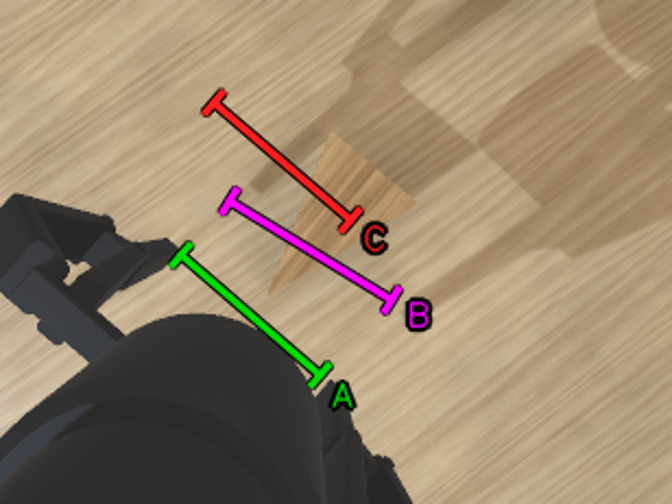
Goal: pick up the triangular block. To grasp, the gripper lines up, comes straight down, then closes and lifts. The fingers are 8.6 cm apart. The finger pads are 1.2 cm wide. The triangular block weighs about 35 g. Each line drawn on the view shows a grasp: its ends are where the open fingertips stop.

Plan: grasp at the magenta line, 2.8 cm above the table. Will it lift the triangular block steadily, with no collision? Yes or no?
Yes
